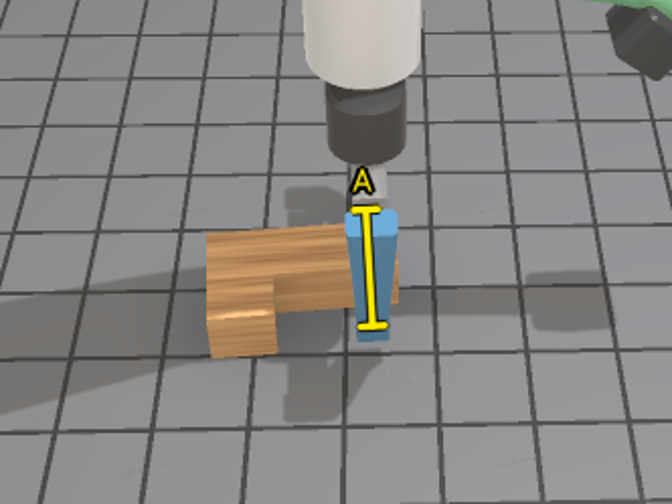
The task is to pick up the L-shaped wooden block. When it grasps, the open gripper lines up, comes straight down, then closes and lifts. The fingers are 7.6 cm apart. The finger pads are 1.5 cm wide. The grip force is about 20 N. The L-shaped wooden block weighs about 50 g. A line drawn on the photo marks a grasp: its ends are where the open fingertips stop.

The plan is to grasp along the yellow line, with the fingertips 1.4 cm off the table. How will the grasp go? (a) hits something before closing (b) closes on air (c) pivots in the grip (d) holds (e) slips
d
